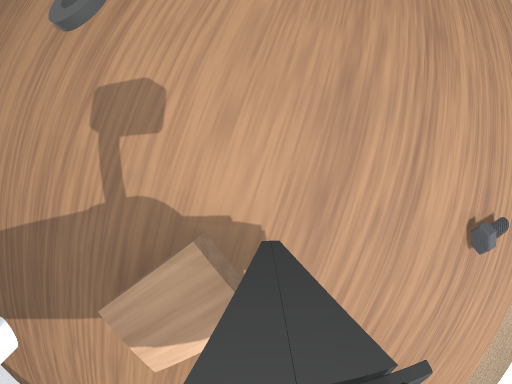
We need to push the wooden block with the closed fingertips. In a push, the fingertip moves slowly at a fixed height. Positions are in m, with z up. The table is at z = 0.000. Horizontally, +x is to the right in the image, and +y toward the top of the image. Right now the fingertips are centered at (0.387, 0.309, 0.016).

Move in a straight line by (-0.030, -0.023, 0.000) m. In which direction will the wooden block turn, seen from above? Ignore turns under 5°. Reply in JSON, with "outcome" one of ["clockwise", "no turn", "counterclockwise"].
{"outcome": "no turn"}

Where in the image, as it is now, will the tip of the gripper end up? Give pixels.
(216, 281)

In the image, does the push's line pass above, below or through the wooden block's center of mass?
Through it

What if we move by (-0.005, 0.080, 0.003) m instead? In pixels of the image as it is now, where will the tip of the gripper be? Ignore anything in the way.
(261, 97)

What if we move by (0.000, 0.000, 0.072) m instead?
(294, 313)

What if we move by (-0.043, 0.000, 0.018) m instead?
(182, 252)
